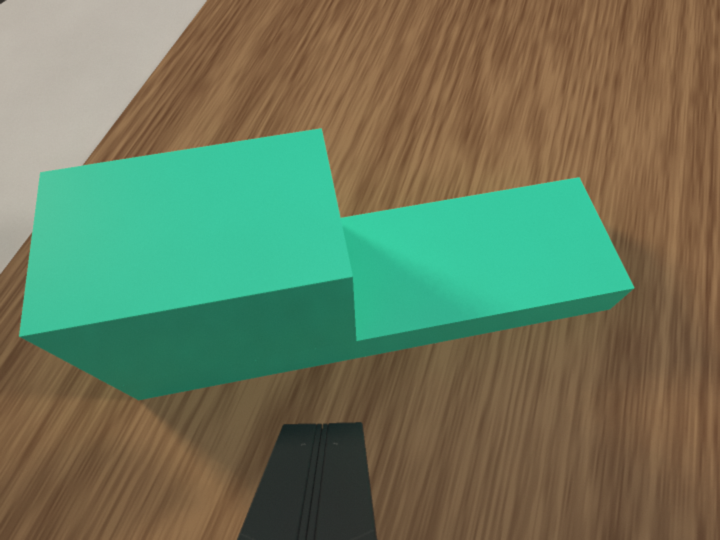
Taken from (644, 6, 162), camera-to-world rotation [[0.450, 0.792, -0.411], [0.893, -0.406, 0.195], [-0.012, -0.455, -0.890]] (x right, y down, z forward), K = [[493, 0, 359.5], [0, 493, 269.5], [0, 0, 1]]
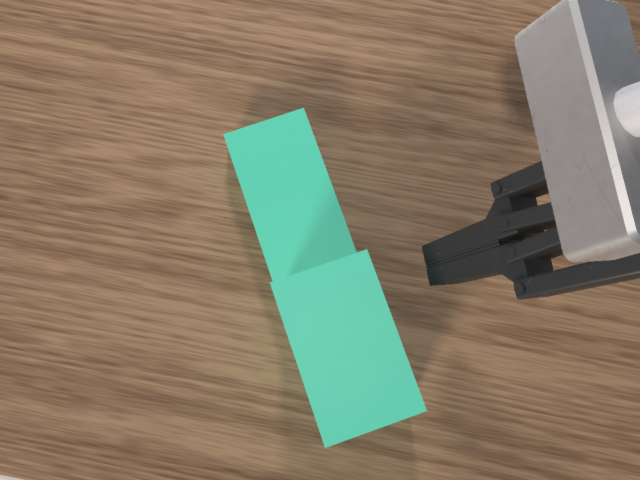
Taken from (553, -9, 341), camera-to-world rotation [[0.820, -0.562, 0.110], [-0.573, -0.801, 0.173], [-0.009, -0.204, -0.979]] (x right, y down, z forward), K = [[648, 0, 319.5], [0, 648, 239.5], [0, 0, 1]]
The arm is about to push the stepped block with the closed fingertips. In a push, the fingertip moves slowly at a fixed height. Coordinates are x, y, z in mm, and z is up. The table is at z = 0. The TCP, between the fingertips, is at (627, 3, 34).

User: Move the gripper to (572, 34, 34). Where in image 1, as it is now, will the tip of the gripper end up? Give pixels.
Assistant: (342, 238)

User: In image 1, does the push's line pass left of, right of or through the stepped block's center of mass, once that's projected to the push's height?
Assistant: Right of it

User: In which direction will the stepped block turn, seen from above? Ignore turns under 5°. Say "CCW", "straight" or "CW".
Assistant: CCW

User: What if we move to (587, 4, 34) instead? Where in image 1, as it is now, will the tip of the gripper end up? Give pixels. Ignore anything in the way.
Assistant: (268, 322)
